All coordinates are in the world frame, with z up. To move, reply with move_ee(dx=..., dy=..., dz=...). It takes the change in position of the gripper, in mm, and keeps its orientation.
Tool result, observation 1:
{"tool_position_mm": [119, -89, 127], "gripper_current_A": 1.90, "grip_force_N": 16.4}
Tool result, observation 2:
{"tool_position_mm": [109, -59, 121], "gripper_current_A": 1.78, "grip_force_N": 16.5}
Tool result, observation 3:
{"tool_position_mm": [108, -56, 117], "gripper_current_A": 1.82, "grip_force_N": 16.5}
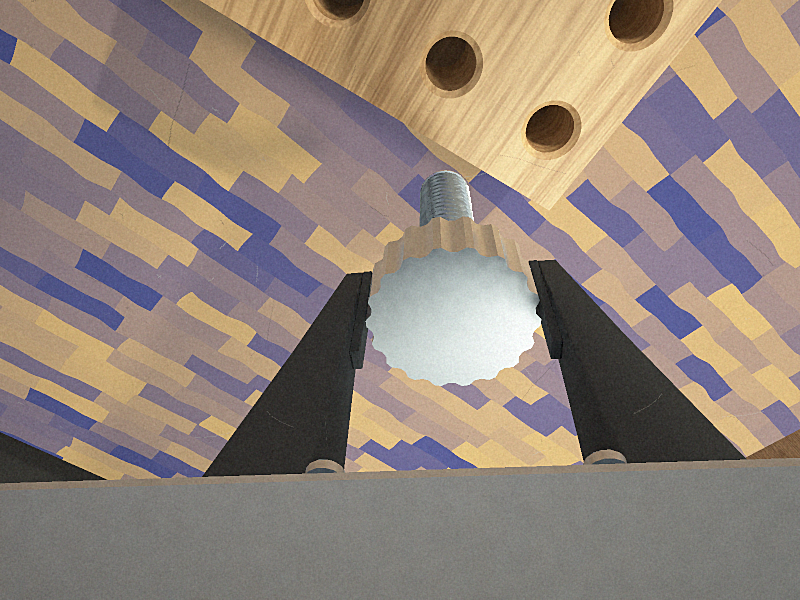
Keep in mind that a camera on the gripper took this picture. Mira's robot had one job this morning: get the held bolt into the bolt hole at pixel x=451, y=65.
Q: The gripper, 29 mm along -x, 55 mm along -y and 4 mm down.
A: move_ee(dx=-29, dy=-55, dz=-4)

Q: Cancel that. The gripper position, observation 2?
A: [109, -59, 121]

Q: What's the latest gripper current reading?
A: 1.82 A

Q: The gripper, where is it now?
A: [108, -56, 117]
